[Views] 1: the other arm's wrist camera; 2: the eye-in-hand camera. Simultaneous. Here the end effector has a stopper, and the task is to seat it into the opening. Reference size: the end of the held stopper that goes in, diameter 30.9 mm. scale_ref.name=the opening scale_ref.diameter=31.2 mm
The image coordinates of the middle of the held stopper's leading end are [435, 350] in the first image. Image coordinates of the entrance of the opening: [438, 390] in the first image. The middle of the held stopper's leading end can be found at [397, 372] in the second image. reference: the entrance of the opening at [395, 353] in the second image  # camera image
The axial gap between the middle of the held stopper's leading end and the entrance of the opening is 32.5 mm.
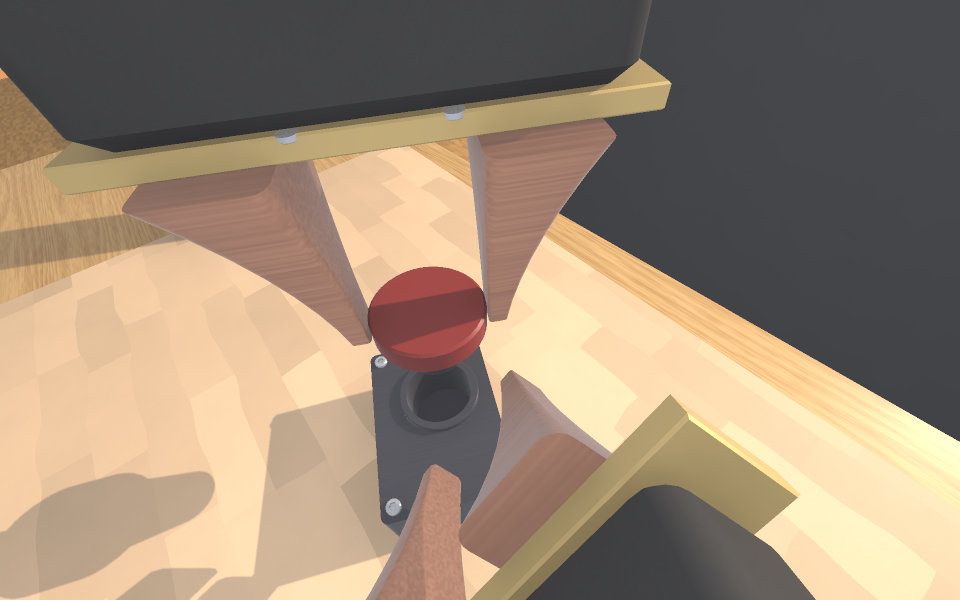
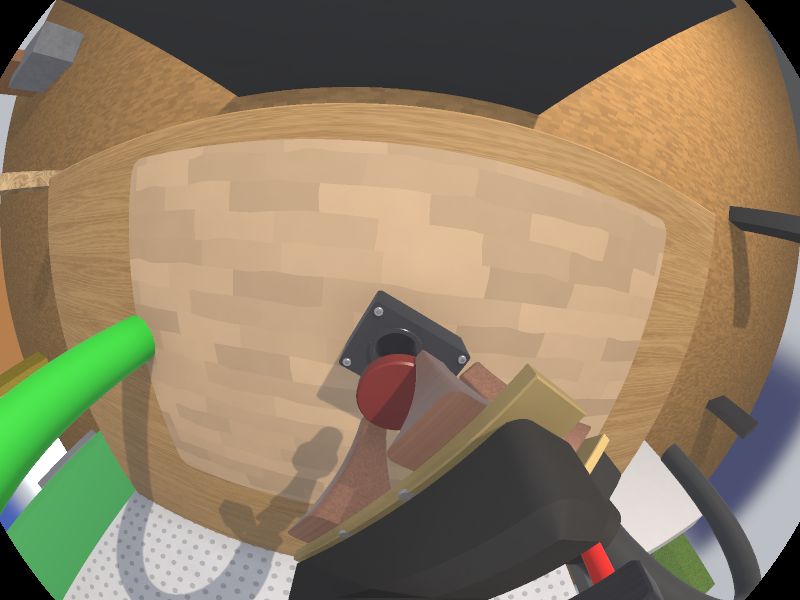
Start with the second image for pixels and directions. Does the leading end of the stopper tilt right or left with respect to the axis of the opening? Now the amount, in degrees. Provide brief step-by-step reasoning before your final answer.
Leading end at [397, 372]
20 mm back along its center line: [398, 391]
If it were straight, that would be at [397, 392]
The difference has a component of 0.8 px right
At about 1.89 px/mm, that's 0.8 / 1.89 = 0.4 mm
Its rear end leans asin(0.4 / 20) = 1° that way, so its leading end points left
Answer: Left, 1°

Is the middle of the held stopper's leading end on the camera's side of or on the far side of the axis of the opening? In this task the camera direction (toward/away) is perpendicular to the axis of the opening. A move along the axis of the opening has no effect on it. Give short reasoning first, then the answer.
The second image: leading end at [397, 372], opening at [395, 353]
The first image: leading end at [435, 350], opening at [438, 390]
Let g be the gap along the axis, d the offset away from the second image's camera, and s the offset to the right in the second image
s ≈ 1.5 mm
In the second image it looks 11.7 mm out along the axis: 0.45 g + 0.89 d - 0.01 s = 11.7
In the first image it looks 16.0 mm out along the axis: 0.49 g - 0.37 d - 0.79 s = 16.0
Solving: g = 32.6 mm, d = -3.3 mm
Answer: Camera's side
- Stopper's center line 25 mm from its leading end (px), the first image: [428, 312]
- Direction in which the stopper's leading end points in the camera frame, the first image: [0.03, 0.66, 0.75]
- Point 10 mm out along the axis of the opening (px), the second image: [395, 360]
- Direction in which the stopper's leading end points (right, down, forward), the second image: [-0.02, -0.25, 0.97]
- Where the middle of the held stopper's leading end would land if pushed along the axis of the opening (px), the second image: [398, 349]
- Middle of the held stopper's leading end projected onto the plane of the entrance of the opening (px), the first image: [446, 387]

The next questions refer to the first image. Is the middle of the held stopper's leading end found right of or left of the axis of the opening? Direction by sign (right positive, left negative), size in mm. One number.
3.7

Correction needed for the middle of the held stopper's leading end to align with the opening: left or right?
Left
